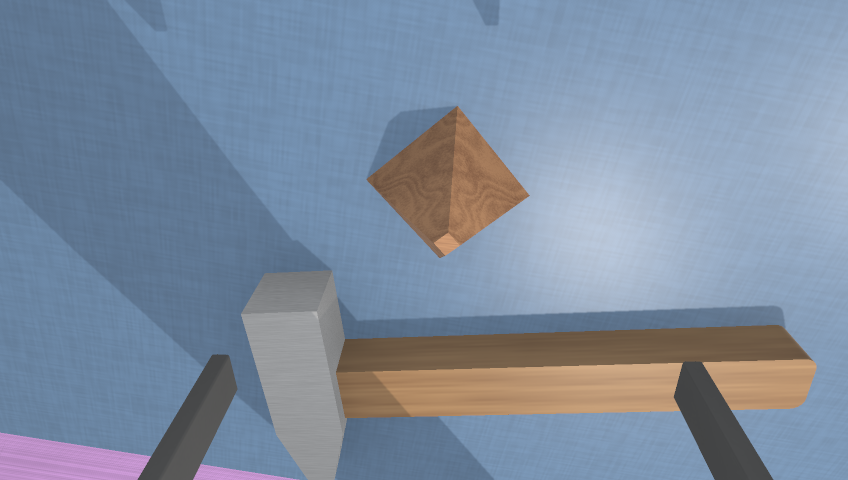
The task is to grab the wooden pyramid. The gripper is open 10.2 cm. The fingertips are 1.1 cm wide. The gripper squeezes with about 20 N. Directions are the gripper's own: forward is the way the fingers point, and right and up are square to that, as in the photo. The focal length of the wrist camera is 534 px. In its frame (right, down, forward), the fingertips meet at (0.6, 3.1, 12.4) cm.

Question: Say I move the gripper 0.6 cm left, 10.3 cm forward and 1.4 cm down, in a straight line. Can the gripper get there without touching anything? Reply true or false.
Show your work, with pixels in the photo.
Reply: Path of the gripper's tip: (451, 373) to (437, 228)
Height above the table: 11.3 cm to 1.0 cm
Nothing is in the way.
Answer: true

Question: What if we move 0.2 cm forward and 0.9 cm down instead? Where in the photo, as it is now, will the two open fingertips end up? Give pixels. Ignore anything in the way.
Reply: (244, 392) and (666, 399)

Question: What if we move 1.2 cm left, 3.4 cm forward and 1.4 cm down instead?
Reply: (246, 329) and (584, 333)
